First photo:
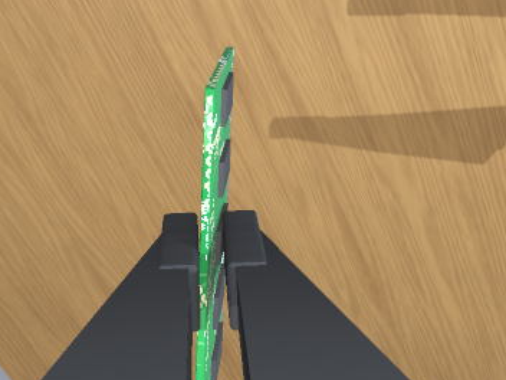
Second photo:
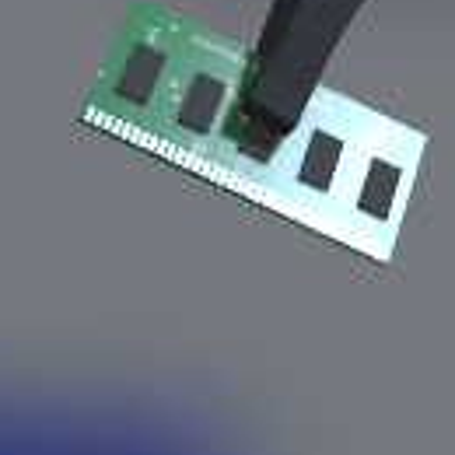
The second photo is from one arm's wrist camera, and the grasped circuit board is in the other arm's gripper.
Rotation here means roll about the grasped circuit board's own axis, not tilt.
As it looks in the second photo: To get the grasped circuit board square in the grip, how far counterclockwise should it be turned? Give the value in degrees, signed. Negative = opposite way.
-5
